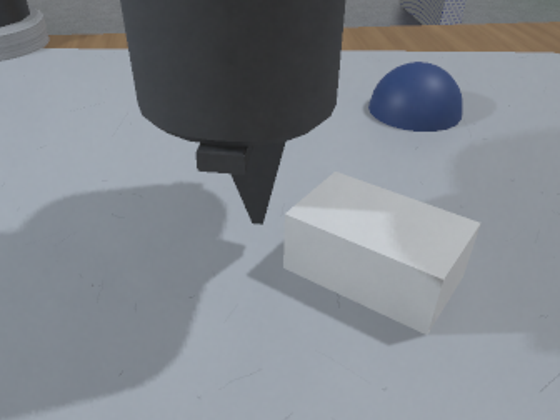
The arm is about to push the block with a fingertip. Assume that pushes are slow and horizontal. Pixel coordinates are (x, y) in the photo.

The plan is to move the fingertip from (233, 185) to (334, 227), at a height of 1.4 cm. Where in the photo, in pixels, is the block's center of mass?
(377, 246)

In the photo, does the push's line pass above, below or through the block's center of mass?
Through it

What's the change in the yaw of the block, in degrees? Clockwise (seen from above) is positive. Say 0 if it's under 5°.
0
